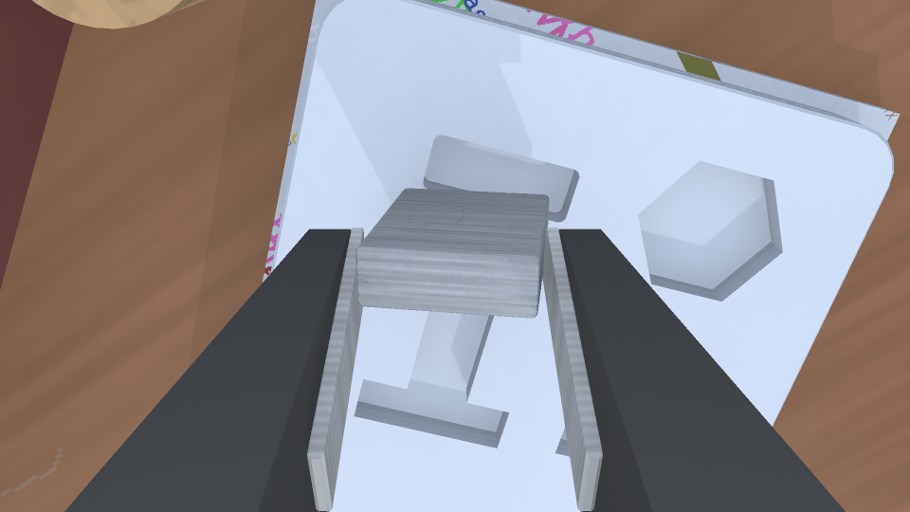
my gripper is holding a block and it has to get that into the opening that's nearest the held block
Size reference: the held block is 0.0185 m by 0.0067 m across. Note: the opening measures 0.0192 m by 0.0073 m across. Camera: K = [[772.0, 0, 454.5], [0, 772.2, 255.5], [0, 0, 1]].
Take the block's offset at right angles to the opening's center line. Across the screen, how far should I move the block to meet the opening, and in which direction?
3.9 mm to the right
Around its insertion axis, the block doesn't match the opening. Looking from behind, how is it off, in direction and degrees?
Counter-clockwise by 14.7°
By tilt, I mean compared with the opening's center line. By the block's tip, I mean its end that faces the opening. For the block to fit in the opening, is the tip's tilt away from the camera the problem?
Yes
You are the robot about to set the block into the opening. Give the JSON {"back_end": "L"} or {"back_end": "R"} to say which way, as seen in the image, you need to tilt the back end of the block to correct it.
{"back_end": "R"}
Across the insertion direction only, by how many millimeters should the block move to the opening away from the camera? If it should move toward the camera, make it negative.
-3.6 mm
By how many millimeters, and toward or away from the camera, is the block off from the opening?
3.6 mm away from the camera.
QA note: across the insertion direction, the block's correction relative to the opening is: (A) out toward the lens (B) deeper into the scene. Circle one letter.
A
